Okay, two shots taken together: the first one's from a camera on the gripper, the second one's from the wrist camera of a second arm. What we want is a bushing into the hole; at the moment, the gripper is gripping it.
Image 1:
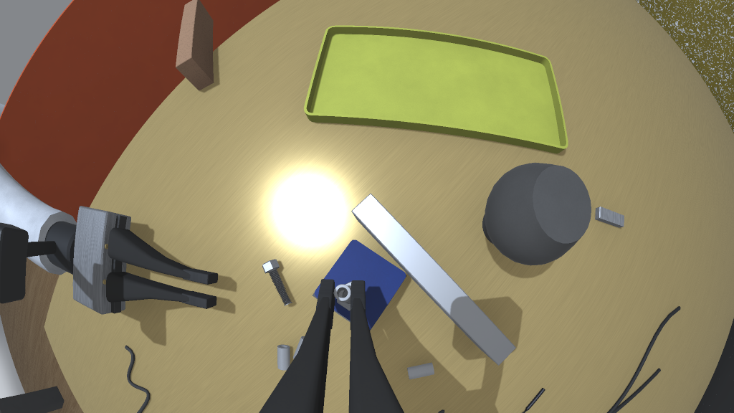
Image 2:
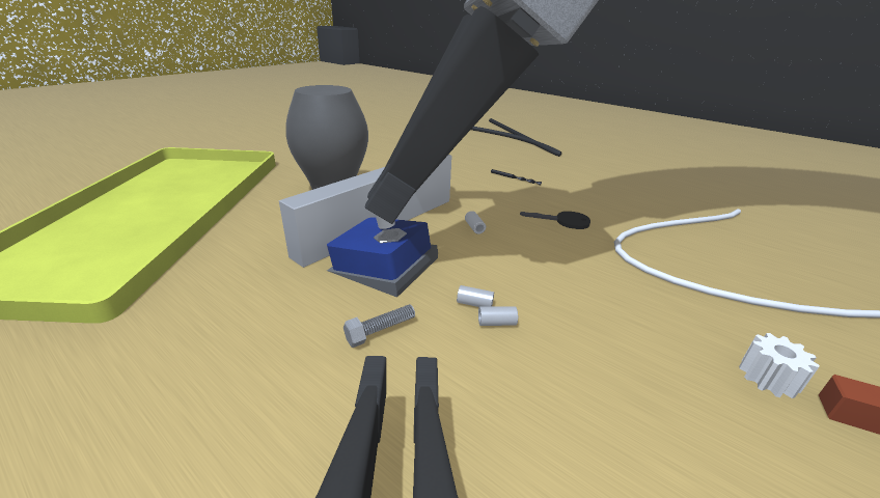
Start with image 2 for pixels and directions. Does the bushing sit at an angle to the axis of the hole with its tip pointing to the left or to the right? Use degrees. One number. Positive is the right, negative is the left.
3
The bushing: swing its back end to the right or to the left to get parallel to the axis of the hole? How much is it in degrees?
3° right
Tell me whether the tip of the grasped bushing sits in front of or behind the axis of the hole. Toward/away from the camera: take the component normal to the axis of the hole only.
in front
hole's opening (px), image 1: (350, 296)
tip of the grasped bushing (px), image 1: (343, 295)
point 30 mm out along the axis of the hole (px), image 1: (349, 295)
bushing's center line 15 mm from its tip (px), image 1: (342, 293)
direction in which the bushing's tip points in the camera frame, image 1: [-0.04, 0.39, 0.92]
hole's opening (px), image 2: (389, 234)
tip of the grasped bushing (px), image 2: (386, 225)
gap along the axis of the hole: 8.4 mm
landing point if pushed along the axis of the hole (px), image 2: (389, 237)
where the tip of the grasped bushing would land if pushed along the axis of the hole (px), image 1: (344, 295)
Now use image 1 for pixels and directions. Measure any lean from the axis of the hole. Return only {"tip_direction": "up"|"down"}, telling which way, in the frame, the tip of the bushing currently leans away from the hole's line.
{"tip_direction": "down"}
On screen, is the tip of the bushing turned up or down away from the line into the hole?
down
